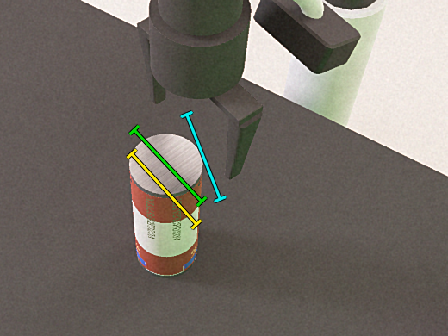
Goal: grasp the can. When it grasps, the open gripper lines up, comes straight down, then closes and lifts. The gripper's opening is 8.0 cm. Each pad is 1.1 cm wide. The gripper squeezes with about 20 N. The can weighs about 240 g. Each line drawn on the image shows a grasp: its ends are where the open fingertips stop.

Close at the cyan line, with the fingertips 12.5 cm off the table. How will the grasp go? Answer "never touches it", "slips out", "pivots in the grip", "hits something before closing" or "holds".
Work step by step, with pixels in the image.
Open fingertips: (186, 114) and (220, 199)
Way in: clear.
The fingers overlap it by 0.9 cm from their tips.
They meet a corner or a slope.
That's too steep for friction to hold.
Answer: slips out
